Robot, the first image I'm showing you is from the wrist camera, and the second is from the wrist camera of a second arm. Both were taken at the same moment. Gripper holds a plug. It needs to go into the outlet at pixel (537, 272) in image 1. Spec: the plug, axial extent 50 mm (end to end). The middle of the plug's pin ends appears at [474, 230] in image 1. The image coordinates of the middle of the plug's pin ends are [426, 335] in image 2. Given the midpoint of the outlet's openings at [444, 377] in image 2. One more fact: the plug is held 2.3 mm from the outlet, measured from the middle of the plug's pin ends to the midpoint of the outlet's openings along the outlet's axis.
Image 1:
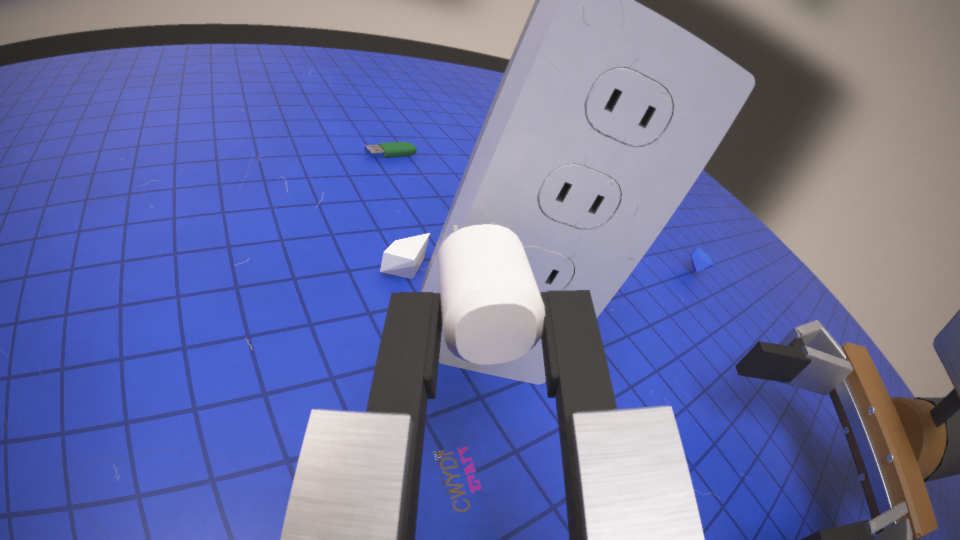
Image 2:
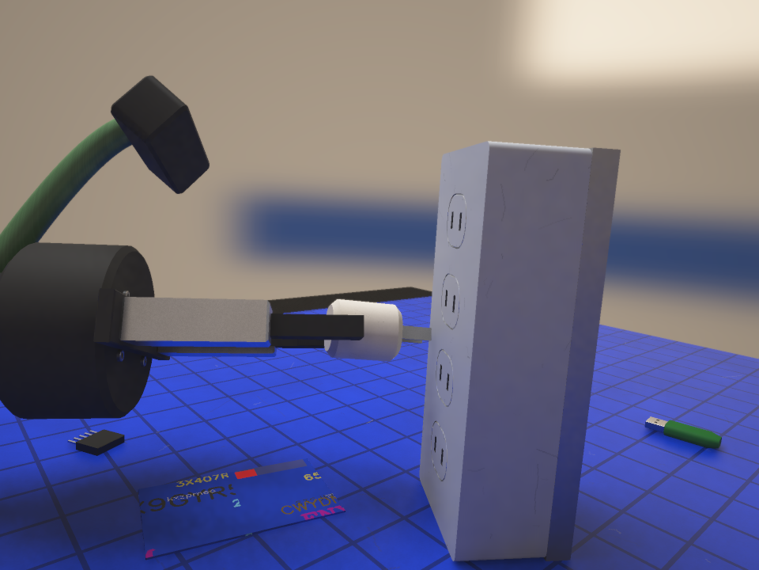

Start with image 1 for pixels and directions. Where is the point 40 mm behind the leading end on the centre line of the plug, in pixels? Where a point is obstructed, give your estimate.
[490, 309]
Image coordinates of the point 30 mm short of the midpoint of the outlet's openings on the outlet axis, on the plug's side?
[545, 332]
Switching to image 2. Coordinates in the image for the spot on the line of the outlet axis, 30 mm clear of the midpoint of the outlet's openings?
[378, 376]
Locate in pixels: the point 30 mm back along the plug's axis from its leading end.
[368, 331]
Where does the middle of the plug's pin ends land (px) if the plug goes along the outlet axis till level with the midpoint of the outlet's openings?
[430, 336]
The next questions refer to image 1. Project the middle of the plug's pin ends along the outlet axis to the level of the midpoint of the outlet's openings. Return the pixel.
[474, 226]
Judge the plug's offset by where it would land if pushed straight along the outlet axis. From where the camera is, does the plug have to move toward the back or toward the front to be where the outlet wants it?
back
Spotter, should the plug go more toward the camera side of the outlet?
No
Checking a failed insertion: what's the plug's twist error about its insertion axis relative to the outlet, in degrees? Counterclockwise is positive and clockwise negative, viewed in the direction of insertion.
22°
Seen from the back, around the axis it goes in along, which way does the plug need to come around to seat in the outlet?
Clockwise
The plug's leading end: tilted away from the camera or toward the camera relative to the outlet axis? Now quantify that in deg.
away, 2 degrees
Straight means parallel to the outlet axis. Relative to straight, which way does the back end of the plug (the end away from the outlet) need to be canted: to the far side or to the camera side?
Far side
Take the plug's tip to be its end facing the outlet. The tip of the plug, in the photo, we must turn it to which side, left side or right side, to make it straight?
right
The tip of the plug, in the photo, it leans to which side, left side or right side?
left
